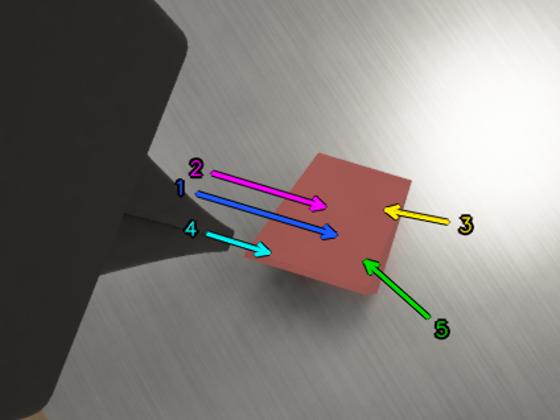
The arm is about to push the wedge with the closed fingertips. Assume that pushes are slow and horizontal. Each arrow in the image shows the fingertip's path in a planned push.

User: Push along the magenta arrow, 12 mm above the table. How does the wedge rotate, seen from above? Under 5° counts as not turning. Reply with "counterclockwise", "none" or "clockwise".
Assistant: clockwise
